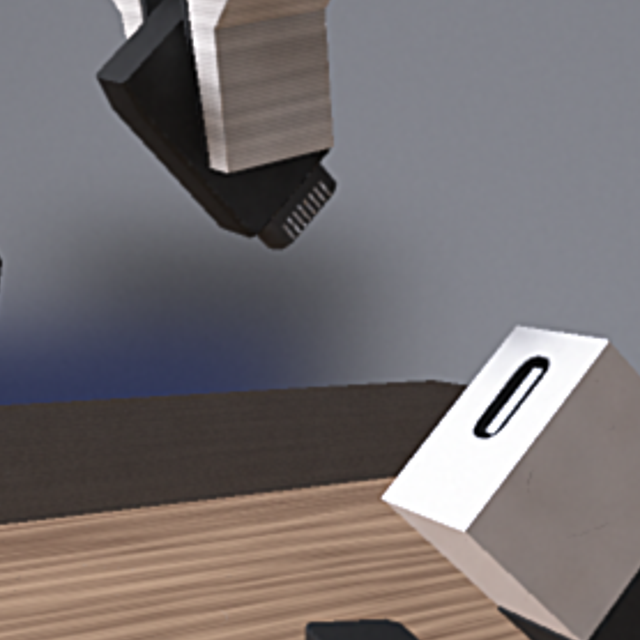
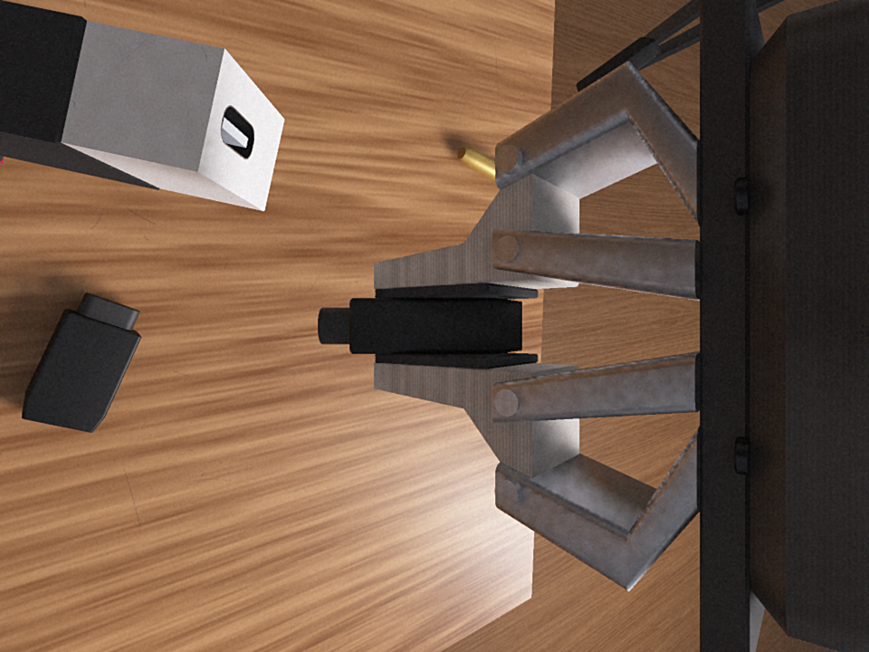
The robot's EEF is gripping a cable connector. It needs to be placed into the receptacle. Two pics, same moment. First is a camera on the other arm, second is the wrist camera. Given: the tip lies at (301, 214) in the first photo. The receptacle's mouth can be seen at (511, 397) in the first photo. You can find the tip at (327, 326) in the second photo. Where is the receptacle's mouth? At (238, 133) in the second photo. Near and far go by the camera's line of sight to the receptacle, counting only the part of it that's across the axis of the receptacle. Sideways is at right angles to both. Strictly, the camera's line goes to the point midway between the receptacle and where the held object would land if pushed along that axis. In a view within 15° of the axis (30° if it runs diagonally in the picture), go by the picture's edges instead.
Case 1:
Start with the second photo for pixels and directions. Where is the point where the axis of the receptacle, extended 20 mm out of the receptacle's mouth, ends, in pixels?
(318, 150)

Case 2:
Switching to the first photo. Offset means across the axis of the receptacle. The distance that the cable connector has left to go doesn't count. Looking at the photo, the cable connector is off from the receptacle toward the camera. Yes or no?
No

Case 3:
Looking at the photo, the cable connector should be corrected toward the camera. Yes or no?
Yes

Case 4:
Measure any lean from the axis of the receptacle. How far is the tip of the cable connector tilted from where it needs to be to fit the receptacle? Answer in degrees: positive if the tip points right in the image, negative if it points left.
-3°

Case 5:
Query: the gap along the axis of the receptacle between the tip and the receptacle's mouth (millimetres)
33.5 mm

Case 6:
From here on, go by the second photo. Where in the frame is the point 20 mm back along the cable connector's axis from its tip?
(415, 326)

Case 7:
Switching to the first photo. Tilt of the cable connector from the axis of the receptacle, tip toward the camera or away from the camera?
away

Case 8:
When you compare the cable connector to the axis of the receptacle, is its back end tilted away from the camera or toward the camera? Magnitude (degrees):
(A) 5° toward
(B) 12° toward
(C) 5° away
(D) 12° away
B

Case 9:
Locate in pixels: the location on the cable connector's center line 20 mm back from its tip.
(234, 135)

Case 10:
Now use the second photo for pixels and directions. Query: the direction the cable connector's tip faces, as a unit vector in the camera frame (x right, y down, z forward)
[-1.00, 0.00, 0.04]

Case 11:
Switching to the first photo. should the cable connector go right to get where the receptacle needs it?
yes

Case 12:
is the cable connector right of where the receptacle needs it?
no

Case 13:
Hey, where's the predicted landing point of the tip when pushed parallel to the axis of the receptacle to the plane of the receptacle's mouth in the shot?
(421, 337)

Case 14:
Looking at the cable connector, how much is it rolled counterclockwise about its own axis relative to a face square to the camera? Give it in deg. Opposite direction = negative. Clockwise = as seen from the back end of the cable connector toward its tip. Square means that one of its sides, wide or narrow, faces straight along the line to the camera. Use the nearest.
18

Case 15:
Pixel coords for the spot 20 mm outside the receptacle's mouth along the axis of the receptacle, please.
(434, 316)

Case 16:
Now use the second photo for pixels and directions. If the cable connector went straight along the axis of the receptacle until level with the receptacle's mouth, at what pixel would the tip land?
(186, 294)
